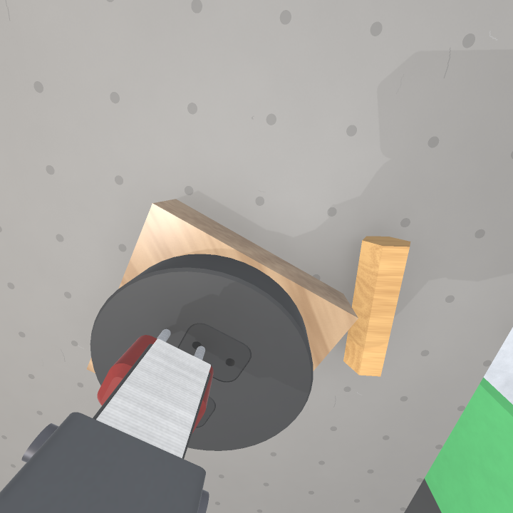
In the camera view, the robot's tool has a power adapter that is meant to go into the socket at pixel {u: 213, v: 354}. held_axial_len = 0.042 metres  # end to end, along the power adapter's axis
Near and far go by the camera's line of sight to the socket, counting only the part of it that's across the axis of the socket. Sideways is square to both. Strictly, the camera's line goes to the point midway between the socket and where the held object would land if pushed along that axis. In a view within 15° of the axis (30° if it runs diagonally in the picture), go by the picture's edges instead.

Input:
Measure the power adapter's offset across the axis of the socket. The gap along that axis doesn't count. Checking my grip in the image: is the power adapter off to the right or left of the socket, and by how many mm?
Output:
Left, 16.1 mm
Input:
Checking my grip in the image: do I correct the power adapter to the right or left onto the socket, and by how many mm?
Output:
Right, 16.1 mm
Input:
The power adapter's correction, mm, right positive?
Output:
16.1 mm
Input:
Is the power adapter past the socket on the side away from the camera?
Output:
No
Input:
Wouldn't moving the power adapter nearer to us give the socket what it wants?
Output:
No
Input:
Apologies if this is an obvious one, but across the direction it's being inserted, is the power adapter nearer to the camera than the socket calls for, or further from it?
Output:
nearer
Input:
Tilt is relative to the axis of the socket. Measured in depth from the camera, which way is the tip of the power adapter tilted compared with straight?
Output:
Away from the camera
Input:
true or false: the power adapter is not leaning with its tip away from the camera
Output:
false
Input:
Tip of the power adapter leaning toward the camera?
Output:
No
